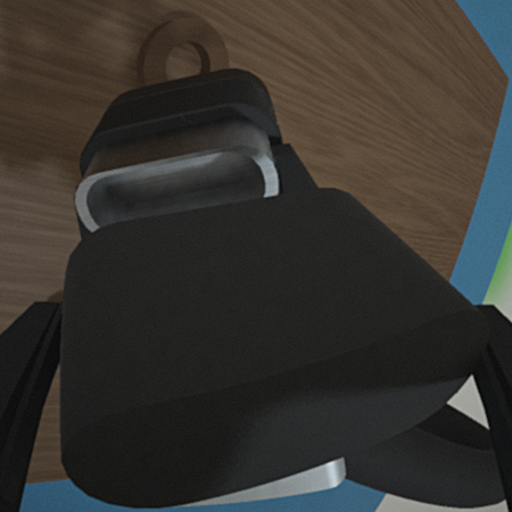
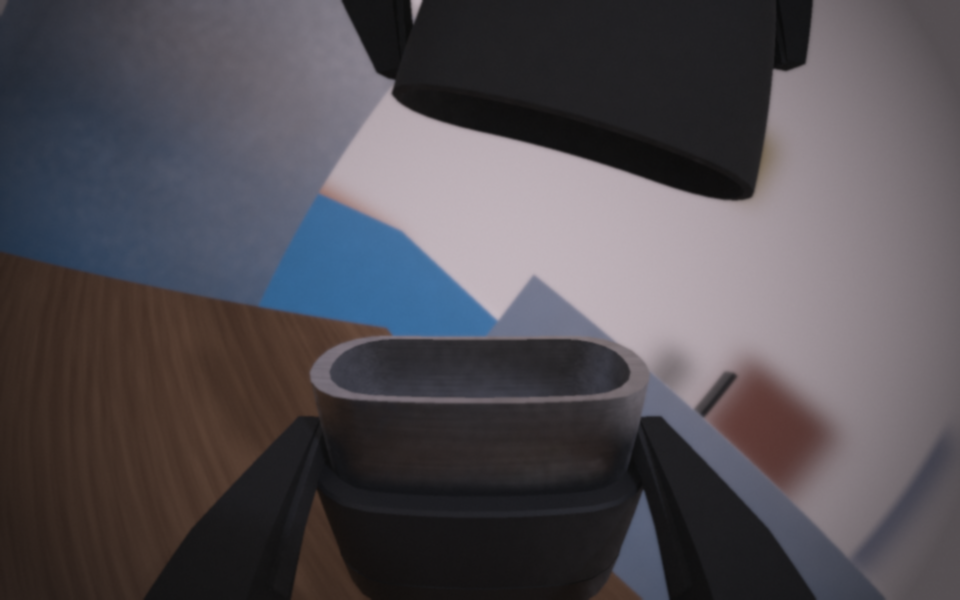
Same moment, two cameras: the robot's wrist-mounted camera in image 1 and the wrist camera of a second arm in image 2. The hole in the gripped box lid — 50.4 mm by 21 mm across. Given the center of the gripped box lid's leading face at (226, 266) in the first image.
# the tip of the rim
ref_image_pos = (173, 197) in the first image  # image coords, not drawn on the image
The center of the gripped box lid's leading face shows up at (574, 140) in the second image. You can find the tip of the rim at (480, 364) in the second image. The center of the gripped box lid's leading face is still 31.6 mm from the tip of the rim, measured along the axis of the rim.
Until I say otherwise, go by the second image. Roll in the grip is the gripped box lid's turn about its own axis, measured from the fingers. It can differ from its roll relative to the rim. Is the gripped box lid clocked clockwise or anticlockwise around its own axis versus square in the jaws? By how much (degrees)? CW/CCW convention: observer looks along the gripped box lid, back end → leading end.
Anticlockwise, 1°
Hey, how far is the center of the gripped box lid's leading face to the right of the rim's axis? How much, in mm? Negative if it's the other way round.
12.5
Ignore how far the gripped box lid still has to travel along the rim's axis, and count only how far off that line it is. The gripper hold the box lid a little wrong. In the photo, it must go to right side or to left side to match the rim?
Left side
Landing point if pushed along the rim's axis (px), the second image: (564, 351)
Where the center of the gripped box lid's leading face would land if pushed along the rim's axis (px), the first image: (223, 172)
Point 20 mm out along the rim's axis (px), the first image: (165, 252)
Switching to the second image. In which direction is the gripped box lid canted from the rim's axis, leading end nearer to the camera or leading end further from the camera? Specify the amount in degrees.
Nearer, 5°
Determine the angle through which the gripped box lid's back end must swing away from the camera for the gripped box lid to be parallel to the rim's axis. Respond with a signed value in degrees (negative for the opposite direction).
-5
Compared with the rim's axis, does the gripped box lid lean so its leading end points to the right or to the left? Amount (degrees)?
Left, 14°
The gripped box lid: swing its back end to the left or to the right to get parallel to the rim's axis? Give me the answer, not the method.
Left
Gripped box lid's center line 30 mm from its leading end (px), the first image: (295, 407)
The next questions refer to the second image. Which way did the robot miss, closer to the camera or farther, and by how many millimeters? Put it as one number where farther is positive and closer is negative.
+5.7 mm
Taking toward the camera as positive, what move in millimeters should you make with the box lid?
5.7 mm
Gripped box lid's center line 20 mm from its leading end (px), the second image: (603, 22)
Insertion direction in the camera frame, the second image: [0.00, 0.95, 0.30]
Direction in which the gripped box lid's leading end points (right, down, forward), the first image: [-0.34, -0.39, 0.86]
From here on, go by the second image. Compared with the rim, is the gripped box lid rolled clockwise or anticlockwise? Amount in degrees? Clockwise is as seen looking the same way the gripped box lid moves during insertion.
Clockwise, 10°
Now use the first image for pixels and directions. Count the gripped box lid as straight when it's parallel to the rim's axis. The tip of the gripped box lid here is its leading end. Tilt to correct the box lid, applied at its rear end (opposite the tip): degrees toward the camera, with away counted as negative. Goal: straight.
-7°
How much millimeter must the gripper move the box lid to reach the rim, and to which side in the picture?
11.2 mm to the left
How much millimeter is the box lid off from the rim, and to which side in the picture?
11.2 mm to the right
